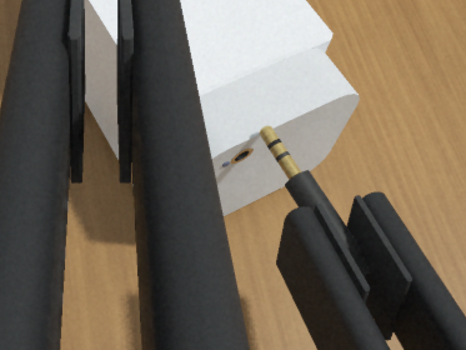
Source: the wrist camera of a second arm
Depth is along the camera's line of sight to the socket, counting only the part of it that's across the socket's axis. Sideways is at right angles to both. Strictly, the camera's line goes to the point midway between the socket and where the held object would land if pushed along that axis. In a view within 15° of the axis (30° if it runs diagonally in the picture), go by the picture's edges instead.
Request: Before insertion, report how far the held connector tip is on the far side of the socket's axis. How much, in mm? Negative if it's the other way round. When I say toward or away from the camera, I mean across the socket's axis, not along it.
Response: -9
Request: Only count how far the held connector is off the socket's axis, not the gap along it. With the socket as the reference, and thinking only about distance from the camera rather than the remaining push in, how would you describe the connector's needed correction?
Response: Further from the camera
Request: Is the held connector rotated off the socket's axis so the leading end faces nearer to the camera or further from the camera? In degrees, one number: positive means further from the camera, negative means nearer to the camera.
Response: -3
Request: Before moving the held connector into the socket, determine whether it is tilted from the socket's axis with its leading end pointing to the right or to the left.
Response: Right
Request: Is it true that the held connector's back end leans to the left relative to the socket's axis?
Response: Yes
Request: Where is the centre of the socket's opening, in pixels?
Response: [241, 155]
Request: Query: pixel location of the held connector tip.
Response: [264, 128]
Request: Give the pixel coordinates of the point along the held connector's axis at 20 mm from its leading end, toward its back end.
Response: [311, 200]
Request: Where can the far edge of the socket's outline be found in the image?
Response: [243, 157]
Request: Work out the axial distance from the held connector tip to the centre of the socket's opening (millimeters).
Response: 0 mm
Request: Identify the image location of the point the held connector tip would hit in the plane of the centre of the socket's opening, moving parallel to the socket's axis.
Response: [263, 127]
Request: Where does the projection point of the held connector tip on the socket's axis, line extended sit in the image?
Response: [242, 156]
